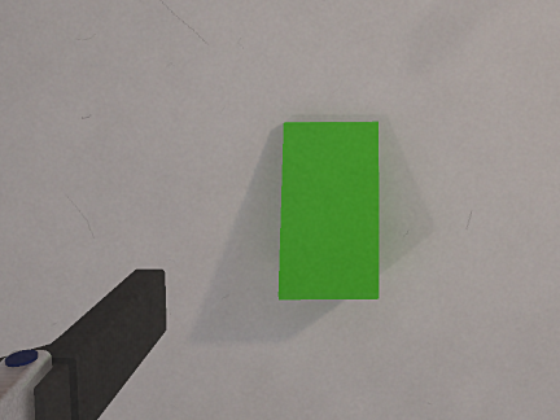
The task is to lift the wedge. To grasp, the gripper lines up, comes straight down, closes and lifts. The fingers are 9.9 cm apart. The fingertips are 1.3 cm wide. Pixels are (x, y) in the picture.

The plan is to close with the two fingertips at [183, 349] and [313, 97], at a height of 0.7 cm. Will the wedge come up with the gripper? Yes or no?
No
